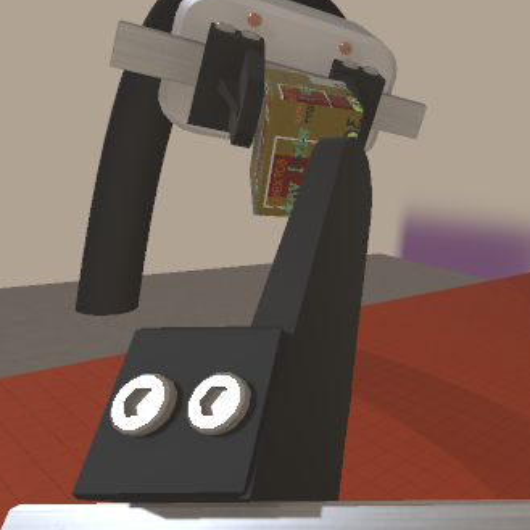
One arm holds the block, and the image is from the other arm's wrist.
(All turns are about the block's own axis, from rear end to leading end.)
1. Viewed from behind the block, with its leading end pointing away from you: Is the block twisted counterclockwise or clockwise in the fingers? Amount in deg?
5 deg clockwise
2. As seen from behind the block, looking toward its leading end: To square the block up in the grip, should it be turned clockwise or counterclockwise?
counterclockwise
